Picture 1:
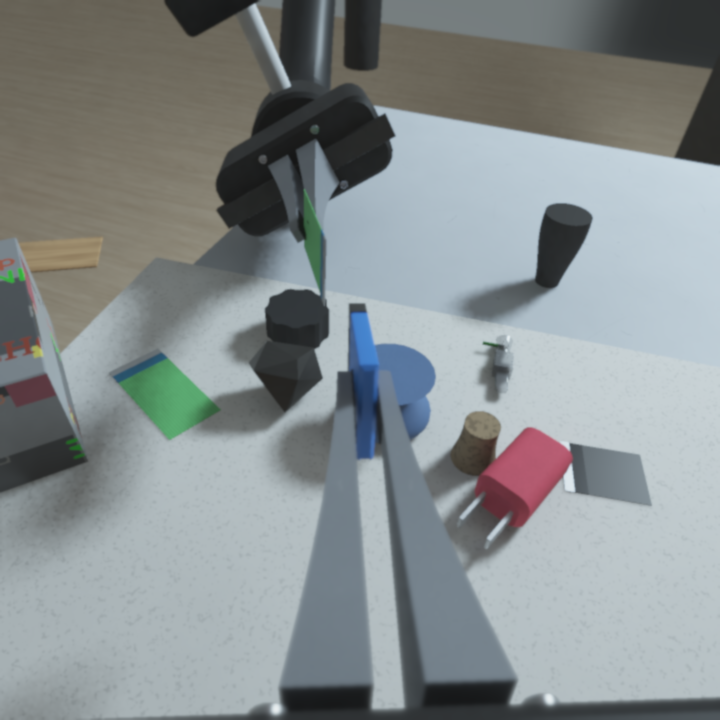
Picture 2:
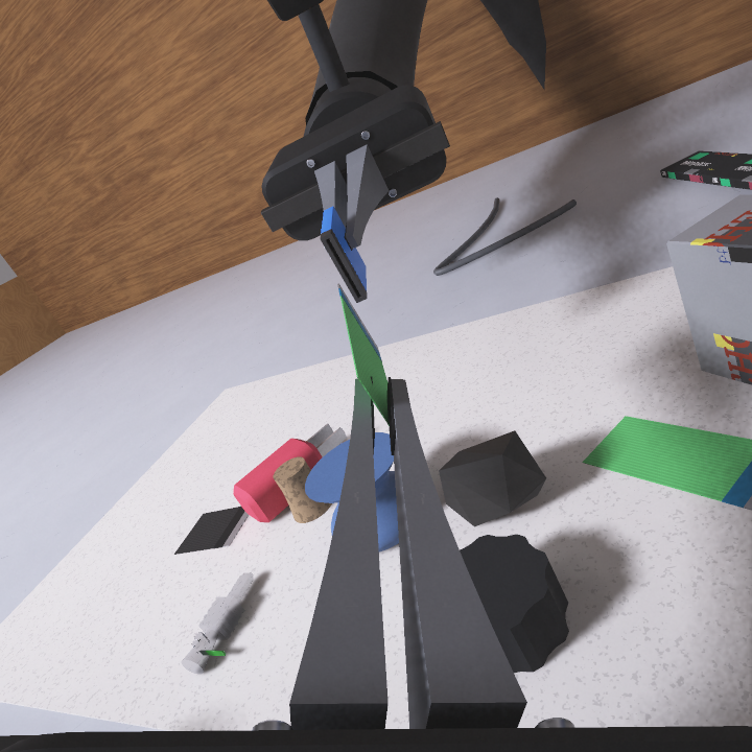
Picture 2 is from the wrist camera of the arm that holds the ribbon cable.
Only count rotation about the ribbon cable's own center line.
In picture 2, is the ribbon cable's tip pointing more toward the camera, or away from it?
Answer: Away

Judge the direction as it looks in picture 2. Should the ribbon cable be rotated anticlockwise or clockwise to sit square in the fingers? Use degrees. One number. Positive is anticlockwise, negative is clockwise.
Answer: -30
